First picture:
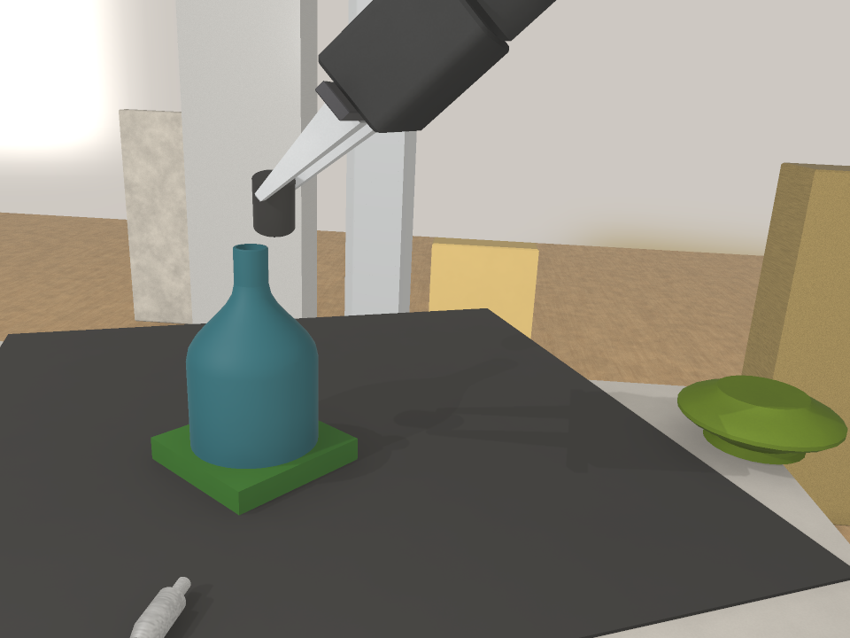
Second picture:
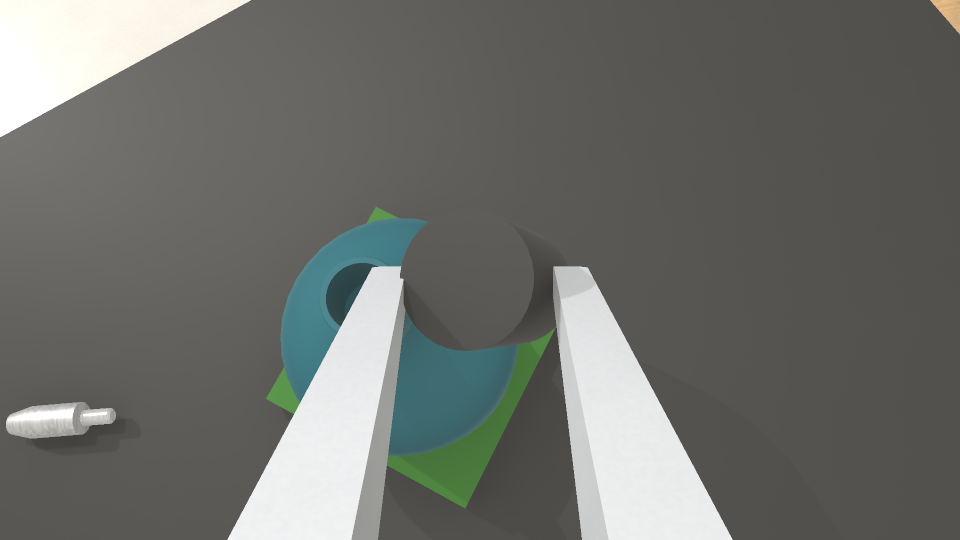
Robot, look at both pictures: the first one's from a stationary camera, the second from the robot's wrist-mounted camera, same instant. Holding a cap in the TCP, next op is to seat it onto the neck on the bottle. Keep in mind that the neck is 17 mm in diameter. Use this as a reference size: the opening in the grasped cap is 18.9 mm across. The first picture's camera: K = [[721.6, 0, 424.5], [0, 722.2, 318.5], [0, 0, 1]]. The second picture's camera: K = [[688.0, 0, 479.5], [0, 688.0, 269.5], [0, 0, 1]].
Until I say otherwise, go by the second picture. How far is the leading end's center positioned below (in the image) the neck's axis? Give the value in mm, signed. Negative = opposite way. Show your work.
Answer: Leading end at [515, 286], neck at [360, 297]
Gap along the axis ≈ 4.9 mm
Pushed straight on, it lands at [514, 291]
Its miss has a component of 4.9 px up in the image
Scale that way ≈ 4.96 px/mm
Offset = 4.9 / 4.96 = 1.0 mm
Answer: -1.0

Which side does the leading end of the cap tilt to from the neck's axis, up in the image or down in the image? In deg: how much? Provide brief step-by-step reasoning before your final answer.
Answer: Leading end at [515, 286]
20 mm back along its center line: [481, 281]
If it were straight, that would be at [518, 263]
The difference has a component of 16.8 px down in the image
At about 5.99 px/mm, that's 16.8 / 5.99 = 2.8 mm
Its rear end leans asin(2.8 / 20) = 8° that way, so its leading end points up in the image
Answer: 8° up

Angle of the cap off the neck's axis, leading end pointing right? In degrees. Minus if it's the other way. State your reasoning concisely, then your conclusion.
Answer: Leading end at [515, 286]
20 mm back along its center line: [481, 281]
If it were straight, that would be at [518, 263]
The difference has a component of 37.5 px left
At about 6.13 px/mm, that's 37.5 / 6.13 = 6.1 mm
Its rear end leans asin(6.1 / 20) = 18° that way, so its leading end points right
Answer: 18
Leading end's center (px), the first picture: [274, 226]
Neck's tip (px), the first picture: [250, 247]
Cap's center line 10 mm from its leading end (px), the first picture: [274, 210]
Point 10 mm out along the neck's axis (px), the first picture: [249, 226]
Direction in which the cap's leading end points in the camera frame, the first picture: [-0.11, 0.80, 0.59]
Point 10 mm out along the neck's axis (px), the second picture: [350, 287]
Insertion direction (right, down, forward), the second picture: [0.02, 0.22, 0.98]
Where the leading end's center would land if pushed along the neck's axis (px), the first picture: [274, 236]
